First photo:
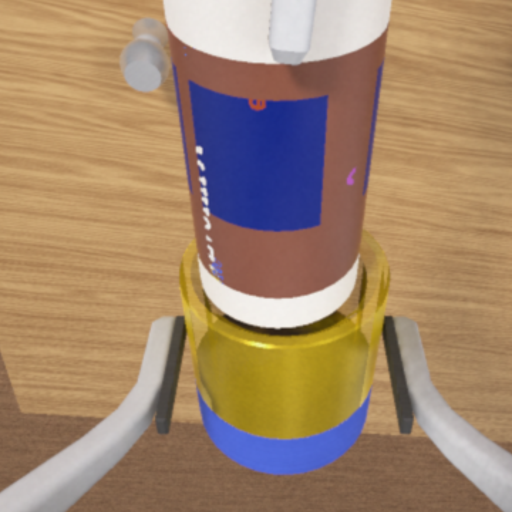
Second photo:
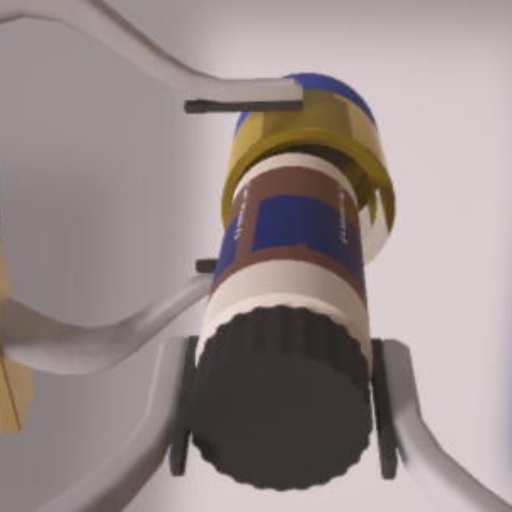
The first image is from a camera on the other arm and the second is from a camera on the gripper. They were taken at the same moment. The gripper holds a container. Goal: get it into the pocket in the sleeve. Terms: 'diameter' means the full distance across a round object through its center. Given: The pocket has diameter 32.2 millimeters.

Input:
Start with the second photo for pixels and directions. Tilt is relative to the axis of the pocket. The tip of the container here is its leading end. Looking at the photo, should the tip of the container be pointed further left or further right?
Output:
It should be pointed further left.

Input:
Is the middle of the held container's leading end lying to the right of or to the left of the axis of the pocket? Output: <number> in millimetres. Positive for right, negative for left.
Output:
-3.1

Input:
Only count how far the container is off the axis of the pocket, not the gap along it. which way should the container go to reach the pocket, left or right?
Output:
right

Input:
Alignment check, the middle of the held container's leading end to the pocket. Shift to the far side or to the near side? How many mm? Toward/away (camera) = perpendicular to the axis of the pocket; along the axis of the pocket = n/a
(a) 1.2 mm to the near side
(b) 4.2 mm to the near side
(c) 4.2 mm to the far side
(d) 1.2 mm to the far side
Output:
d

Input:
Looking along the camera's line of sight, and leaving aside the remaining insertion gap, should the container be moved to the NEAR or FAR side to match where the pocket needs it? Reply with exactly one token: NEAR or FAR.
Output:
FAR
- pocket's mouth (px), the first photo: (284, 266)
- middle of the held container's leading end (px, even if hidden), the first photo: (278, 275)
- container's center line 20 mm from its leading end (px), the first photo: (278, 190)
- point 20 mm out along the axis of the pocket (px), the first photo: (285, 179)
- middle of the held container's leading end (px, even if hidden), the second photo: (294, 209)
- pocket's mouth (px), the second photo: (308, 213)
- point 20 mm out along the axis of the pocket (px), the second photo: (309, 255)
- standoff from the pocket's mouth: 0.5 mm
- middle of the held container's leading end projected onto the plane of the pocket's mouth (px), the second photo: (294, 208)
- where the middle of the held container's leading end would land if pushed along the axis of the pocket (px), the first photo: (278, 277)

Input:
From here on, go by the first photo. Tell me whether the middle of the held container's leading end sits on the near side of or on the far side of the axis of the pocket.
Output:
near side

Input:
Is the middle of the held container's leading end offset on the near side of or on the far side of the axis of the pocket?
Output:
near side

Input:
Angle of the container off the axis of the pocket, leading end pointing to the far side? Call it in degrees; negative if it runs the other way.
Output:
1.7
